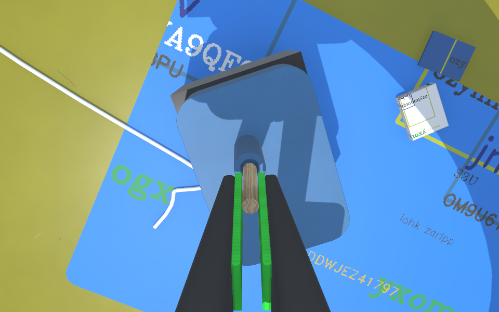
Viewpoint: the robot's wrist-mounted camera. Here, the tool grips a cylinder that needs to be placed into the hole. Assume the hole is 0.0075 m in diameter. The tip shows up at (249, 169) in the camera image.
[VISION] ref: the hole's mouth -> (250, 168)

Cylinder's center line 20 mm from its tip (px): (250, 189)
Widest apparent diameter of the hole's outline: 18 px
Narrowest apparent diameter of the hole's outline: 17 px
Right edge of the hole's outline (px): (259, 167)
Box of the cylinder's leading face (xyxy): [242, 162, 256, 175]
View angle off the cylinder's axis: 21°
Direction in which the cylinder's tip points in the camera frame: [-0.01, -0.32, 0.95]
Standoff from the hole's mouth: 0 mm
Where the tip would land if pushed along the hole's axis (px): (249, 169)
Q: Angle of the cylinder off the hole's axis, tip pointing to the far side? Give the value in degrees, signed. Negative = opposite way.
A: -4
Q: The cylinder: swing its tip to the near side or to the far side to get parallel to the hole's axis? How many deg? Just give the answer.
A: 4° to the far side
